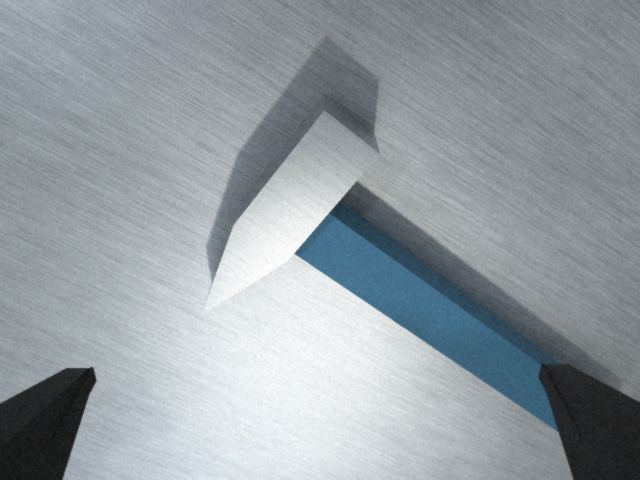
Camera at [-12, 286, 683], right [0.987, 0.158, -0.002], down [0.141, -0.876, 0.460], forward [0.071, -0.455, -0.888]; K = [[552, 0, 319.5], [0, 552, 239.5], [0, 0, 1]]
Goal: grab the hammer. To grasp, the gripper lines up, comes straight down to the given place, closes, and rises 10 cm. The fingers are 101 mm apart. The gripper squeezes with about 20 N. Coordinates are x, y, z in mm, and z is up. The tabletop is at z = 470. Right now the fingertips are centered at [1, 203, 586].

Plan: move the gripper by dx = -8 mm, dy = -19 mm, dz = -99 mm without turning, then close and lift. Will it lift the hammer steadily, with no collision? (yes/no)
no
